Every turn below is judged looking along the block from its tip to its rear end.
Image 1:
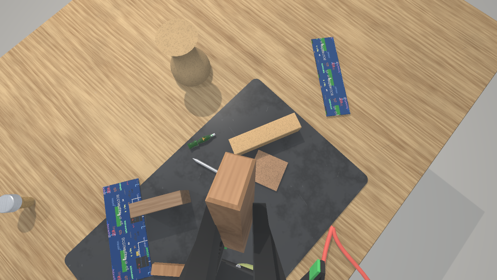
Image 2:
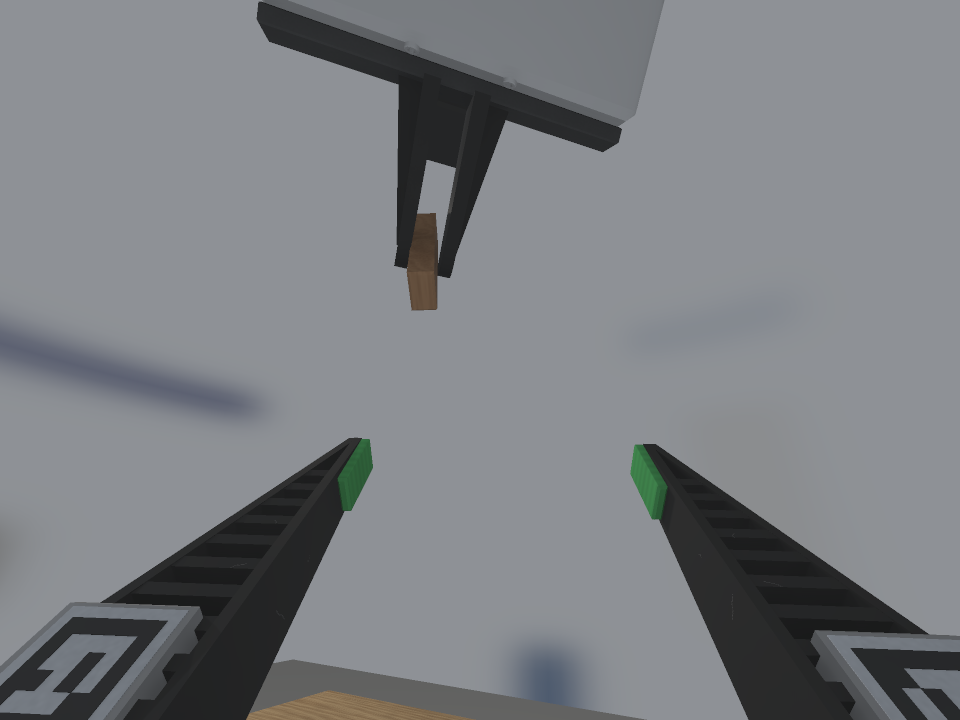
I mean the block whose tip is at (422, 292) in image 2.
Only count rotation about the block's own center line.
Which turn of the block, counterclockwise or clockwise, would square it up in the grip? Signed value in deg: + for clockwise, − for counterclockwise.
16
